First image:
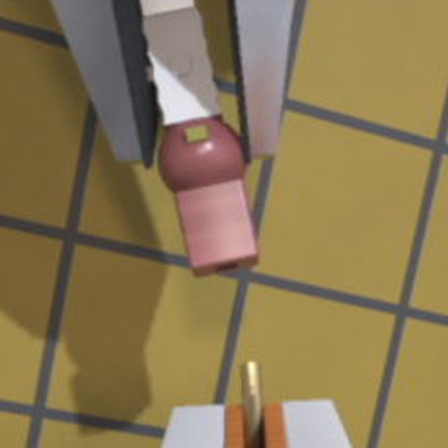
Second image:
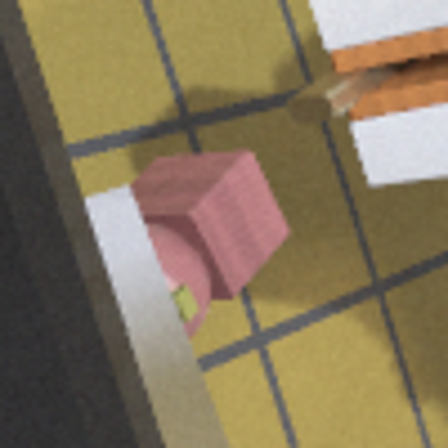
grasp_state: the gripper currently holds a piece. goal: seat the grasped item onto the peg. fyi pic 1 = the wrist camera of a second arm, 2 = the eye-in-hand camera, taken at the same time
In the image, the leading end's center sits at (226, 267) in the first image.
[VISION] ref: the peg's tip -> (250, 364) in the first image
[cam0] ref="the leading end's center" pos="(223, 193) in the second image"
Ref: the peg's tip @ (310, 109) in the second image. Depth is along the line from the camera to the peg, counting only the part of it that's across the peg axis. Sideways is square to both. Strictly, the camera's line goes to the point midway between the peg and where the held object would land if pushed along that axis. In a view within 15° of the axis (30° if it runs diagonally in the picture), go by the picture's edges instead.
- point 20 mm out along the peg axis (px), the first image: (243, 218)
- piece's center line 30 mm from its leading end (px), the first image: (177, 49)
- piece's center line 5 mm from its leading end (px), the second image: (194, 225)
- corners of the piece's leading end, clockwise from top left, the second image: (154, 155), (252, 148), (293, 233), (196, 236)
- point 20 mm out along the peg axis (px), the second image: (180, 197)
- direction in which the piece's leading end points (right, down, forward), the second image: [0.59, -0.62, 0.52]
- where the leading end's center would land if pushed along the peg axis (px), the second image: (308, 135)
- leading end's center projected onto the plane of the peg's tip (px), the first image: (231, 365)
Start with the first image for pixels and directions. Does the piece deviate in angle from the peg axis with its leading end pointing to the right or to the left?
right
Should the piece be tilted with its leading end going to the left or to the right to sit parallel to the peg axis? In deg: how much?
left, 10°
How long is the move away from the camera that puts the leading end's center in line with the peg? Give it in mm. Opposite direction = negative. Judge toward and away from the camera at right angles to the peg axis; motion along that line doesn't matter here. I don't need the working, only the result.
-1.4
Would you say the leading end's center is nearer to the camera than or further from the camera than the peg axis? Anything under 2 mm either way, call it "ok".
ok
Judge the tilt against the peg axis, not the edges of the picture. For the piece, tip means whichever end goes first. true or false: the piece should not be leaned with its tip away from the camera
true
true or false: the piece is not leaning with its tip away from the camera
false
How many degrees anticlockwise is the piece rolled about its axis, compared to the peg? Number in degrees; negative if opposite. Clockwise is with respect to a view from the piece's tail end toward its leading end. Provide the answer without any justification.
0
